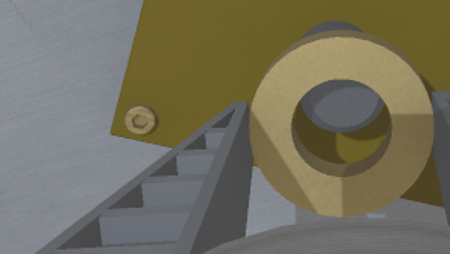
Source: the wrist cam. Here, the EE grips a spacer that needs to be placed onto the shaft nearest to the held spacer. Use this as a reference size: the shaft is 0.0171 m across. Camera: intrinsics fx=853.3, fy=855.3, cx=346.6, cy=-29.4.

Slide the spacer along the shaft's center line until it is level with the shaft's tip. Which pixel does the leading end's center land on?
[339, 107]

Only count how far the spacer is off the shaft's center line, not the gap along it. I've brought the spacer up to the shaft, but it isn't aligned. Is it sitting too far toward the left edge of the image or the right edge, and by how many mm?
The left edge, 1.6 mm

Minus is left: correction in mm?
1.6 mm

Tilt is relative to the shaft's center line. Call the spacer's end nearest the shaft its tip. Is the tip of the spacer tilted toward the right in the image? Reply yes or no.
yes

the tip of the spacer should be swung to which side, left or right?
left

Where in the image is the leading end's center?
[341, 117]

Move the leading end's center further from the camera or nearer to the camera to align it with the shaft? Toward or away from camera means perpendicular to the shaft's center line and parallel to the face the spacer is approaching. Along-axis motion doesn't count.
nearer

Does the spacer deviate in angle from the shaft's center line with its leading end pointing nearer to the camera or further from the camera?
further

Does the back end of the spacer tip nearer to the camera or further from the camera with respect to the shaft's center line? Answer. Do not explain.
nearer

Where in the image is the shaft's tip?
[344, 95]

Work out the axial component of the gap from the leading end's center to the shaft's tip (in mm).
4.7

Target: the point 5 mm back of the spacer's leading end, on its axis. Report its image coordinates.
[341, 125]

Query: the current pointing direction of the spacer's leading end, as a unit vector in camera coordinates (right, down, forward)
[0.00, -0.13, 0.99]
